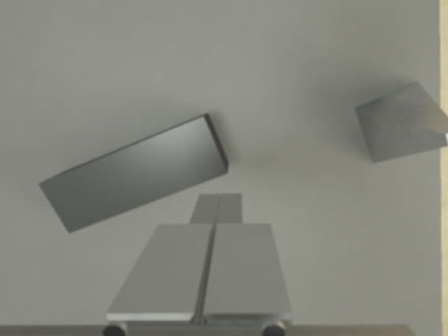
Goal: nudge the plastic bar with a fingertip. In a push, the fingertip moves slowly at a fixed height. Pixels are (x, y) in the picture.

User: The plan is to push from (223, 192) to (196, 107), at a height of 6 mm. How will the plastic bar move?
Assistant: It slides, and turns counterclockwise by about 40° (seen from above).
